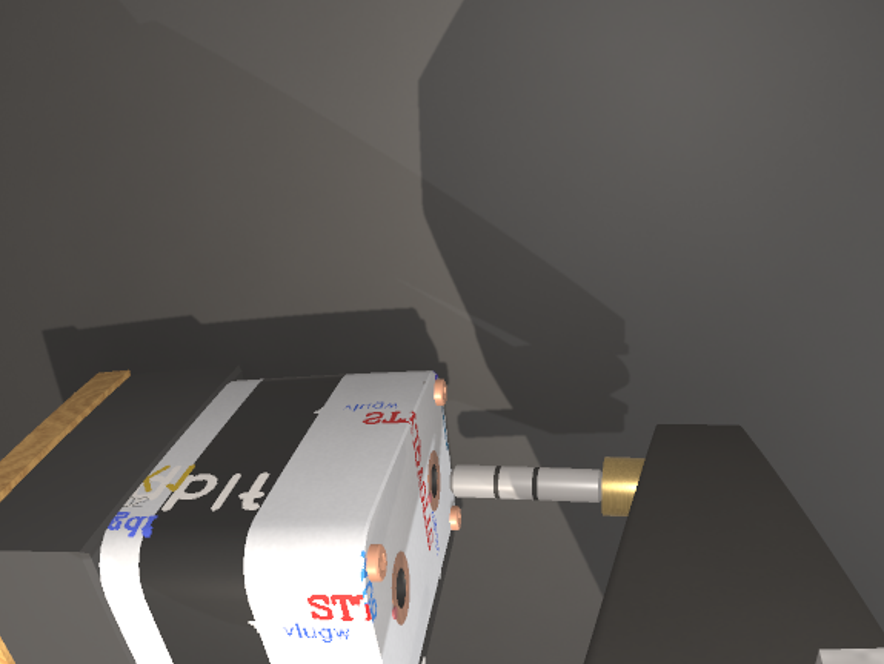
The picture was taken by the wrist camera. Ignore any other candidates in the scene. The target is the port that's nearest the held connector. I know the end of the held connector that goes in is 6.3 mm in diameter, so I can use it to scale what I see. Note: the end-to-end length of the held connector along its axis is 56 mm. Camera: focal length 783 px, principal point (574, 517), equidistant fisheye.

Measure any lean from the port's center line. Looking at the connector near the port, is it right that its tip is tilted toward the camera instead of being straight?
No
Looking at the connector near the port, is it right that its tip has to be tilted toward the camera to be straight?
Yes
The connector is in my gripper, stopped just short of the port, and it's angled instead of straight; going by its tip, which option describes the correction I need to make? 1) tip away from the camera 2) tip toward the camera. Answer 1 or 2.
2
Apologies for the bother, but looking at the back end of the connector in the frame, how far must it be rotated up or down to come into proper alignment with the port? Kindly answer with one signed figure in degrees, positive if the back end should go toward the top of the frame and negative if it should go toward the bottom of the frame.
+3°
